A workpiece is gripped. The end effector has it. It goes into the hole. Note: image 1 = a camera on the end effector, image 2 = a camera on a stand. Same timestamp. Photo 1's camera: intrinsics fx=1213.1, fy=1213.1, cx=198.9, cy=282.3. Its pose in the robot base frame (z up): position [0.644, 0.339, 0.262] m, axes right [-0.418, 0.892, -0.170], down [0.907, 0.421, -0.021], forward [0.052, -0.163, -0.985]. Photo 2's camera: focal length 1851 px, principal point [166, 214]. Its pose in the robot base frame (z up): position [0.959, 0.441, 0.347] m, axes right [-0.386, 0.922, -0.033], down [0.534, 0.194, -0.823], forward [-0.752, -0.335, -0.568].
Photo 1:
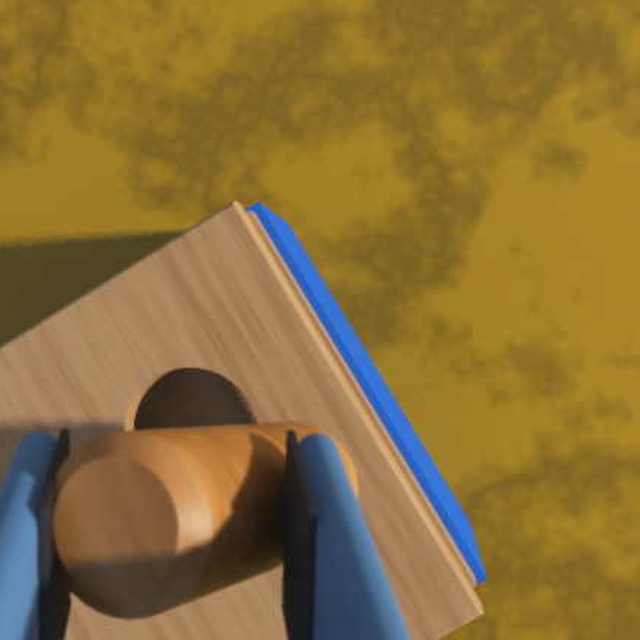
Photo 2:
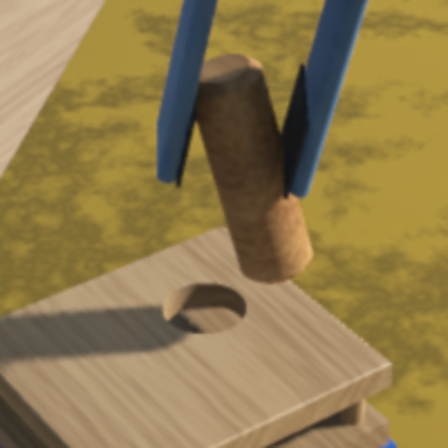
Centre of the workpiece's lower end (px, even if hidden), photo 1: [299, 487]
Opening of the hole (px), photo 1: [190, 436]
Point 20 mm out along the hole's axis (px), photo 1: [158, 454]
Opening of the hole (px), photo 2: [204, 308]
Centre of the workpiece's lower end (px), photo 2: [278, 267]
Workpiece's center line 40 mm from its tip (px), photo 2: [231, 102]
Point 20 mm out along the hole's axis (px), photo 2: [202, 231]
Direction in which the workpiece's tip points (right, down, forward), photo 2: [0.26, 0.83, 0.50]
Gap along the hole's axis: 13 mm
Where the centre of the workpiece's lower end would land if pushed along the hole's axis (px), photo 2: [278, 316]
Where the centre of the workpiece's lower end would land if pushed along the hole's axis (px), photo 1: [308, 472]
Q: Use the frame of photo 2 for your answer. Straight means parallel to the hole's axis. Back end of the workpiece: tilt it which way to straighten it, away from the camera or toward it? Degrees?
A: Toward the camera, 3°
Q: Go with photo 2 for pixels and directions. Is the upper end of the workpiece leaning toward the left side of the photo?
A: Yes
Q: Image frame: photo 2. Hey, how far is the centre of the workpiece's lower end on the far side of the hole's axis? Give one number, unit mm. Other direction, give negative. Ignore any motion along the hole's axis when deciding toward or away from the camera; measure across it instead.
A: -3
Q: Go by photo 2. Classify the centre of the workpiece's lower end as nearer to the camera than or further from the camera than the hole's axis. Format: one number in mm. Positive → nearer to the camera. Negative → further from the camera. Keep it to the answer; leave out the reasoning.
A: 3
